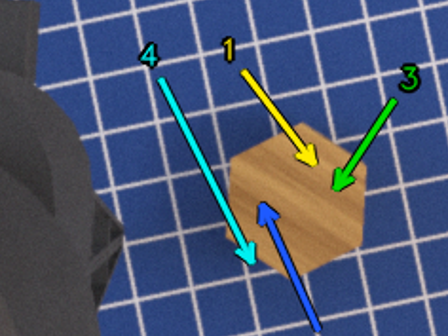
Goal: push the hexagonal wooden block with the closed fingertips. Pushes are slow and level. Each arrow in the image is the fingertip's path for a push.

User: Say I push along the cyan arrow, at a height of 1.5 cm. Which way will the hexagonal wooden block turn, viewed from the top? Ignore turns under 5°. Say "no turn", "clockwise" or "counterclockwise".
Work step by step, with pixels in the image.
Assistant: The push goes from (161, 79) to (251, 261).
In the image, it goes mostly down.
The center of mass is at (297, 197).
The push's line passes left of the center of mass.
Pushing down, left of the center of mass, turns it counterclockwise.
Answer: counterclockwise
